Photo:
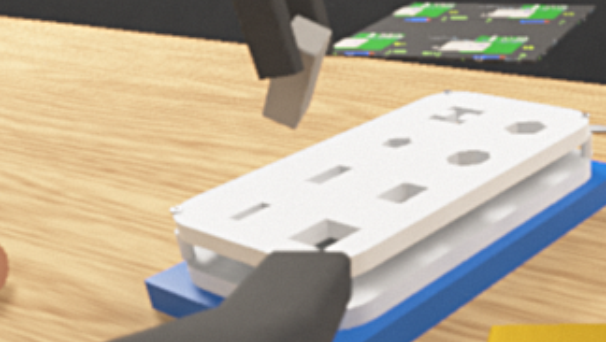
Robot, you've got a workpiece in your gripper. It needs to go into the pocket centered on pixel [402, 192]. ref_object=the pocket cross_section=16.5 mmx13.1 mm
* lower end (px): x=286, y=110
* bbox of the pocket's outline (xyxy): [373, 181, 431, 204]
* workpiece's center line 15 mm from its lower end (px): x=295, y=73
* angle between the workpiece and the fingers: 41.4°
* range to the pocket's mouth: 34.0 cm
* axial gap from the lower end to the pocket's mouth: 43.8 mm
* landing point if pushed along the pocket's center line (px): x=311, y=240
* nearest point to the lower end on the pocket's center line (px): x=385, y=72

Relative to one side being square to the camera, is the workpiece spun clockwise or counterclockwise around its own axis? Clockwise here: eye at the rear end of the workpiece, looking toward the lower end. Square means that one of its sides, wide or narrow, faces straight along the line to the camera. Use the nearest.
clockwise

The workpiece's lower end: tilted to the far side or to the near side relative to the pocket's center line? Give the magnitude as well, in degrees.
far side, 26.2°

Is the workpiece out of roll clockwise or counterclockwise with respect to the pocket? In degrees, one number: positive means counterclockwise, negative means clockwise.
28.3

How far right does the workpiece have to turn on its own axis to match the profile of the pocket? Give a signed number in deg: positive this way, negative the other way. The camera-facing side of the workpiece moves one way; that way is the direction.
-28.3

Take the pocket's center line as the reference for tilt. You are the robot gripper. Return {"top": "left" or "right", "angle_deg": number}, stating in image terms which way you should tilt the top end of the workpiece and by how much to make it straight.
{"top": "left", "angle_deg": 20.1}

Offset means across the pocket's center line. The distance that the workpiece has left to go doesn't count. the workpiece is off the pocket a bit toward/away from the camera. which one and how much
toward, 28.1 mm

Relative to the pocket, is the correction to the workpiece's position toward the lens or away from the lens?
Away from the lens
